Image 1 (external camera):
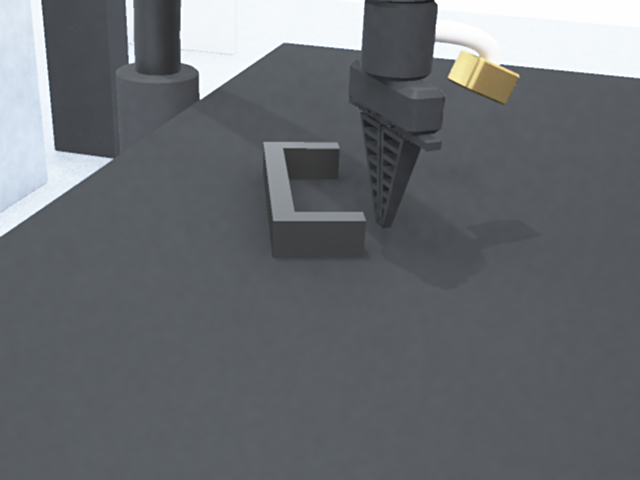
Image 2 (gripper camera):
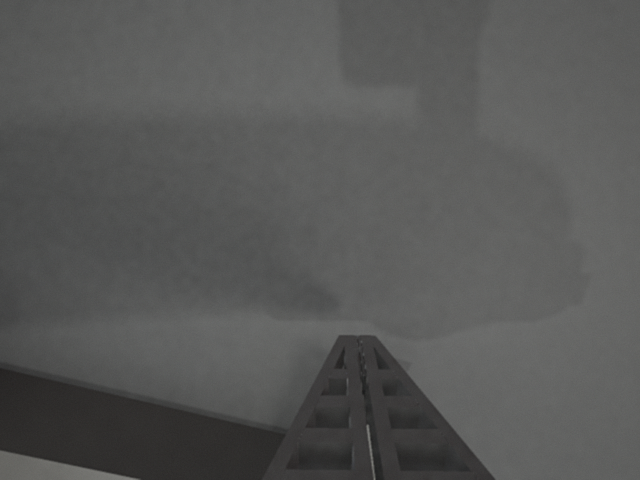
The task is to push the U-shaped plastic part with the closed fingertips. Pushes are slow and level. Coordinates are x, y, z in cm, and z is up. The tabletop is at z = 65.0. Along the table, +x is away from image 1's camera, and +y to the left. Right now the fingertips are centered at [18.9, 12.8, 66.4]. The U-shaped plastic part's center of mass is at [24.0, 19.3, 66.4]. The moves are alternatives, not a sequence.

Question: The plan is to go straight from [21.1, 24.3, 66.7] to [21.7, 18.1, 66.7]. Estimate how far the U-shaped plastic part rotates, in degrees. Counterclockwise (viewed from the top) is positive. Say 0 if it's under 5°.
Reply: 18

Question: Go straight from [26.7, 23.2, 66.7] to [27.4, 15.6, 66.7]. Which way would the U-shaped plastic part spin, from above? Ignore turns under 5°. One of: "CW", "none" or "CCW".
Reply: CW

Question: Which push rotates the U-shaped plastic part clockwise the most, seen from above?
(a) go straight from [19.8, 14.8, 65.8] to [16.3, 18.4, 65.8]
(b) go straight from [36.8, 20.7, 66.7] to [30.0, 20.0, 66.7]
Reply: (a)

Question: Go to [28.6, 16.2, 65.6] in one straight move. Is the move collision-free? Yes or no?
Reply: Yes

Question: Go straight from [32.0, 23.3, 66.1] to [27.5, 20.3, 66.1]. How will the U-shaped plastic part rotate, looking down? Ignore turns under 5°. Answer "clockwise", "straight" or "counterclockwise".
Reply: clockwise

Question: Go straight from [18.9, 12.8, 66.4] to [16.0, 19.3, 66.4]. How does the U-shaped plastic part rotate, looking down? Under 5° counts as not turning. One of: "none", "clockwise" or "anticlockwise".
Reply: clockwise

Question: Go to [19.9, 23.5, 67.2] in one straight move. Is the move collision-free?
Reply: No

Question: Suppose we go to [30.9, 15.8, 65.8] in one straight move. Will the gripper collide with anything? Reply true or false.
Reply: true

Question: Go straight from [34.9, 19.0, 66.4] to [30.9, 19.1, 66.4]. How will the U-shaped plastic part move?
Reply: It slides along with almost no turn.

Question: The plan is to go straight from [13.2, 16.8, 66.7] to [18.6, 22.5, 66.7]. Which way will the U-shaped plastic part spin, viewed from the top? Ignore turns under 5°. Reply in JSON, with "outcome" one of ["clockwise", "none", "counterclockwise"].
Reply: {"outcome": "clockwise"}

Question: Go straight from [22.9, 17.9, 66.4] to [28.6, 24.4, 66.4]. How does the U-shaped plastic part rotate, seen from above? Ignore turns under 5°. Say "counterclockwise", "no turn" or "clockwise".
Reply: counterclockwise

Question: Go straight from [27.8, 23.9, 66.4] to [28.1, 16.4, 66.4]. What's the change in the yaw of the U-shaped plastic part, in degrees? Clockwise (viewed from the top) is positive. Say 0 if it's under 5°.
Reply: 31

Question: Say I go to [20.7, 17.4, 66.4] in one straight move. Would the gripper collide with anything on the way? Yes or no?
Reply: No
